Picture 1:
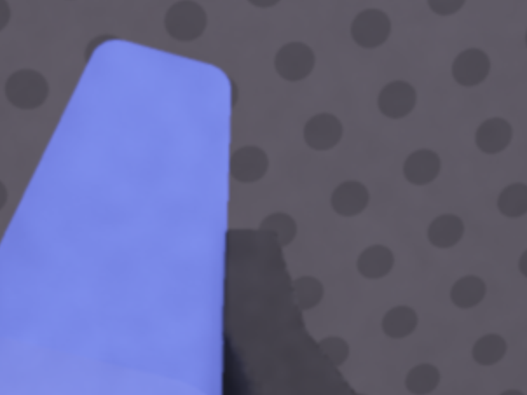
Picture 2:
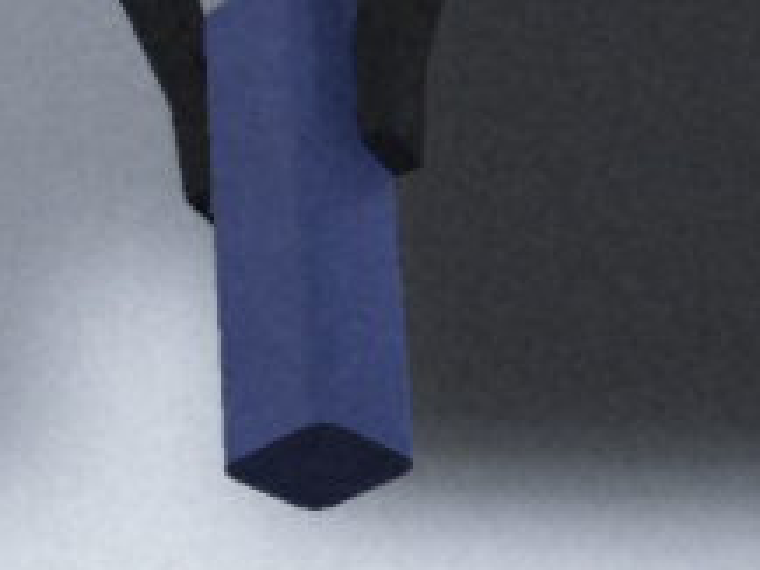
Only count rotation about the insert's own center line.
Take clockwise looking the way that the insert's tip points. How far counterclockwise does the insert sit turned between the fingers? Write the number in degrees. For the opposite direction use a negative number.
-15

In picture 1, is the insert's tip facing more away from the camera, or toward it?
away
